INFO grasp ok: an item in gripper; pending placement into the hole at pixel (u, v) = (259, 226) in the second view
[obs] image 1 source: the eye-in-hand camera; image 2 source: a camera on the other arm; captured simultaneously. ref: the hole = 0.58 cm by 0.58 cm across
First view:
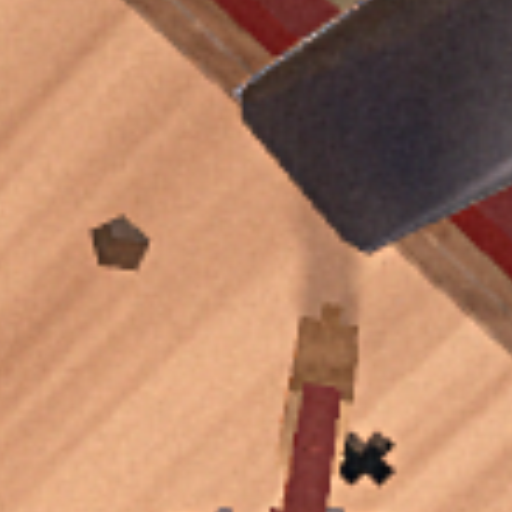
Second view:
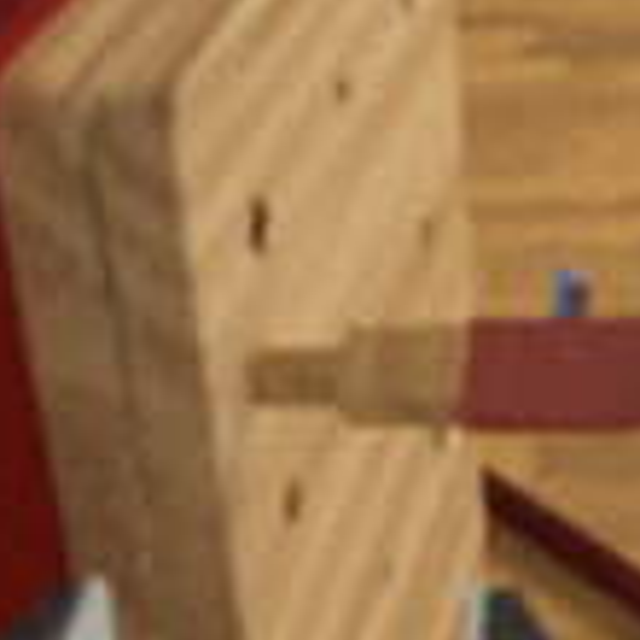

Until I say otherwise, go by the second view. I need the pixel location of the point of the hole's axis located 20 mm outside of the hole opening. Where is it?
x=486, y=239
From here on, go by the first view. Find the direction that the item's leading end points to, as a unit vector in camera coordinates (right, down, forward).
[-0.04, -0.53, 0.85]
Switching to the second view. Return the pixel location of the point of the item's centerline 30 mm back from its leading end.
x=594, y=374
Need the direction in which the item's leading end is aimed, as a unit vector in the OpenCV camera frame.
[-0.99, -0.01, 0.17]
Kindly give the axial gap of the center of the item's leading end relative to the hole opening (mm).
0 mm
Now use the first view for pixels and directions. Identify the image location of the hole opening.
x=364, y=458
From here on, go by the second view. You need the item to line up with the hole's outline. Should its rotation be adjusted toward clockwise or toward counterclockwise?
It should be adjusted toward clockwise.
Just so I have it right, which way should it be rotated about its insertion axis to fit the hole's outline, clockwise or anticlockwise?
Clockwise
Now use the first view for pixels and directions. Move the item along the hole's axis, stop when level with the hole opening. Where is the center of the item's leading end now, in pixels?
x=328, y=327
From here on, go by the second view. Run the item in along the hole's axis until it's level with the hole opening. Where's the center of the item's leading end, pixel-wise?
x=250, y=377
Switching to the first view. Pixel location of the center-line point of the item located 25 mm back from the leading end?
x=308, y=474
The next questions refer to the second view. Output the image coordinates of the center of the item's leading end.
x=253, y=378
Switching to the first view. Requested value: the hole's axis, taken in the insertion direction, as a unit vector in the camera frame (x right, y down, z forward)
[0.00, -0.47, 0.88]
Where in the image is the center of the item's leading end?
x=328, y=329
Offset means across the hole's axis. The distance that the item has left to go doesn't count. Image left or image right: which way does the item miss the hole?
Image left
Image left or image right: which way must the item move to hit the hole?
Image right
